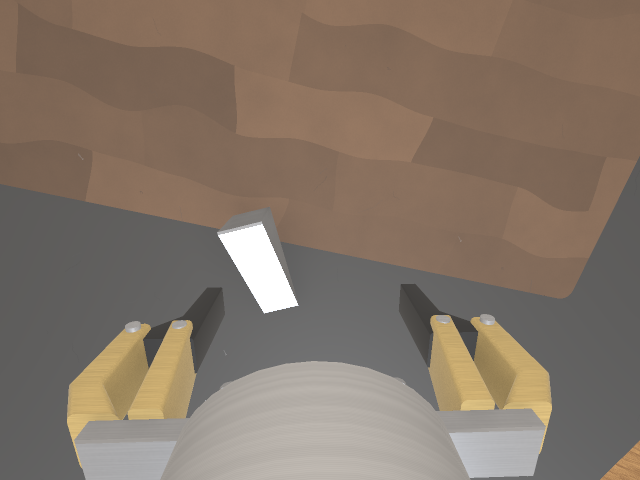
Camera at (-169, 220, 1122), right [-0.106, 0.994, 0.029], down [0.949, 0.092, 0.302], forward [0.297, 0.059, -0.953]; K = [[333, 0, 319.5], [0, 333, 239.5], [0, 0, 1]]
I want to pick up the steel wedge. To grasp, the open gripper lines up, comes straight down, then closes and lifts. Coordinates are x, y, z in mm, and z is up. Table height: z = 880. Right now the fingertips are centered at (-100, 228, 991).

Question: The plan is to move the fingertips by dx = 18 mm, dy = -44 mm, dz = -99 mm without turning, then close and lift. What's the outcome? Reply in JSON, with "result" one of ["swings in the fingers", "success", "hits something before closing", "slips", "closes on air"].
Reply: {"result": "success"}
